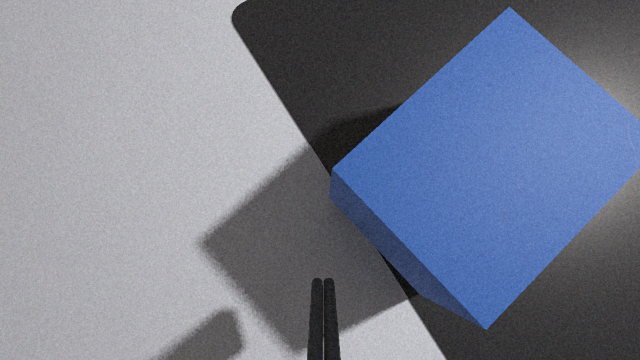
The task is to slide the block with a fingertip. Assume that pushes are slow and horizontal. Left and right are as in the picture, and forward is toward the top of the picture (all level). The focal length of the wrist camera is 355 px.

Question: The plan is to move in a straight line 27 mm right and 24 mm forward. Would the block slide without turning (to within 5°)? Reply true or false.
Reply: true
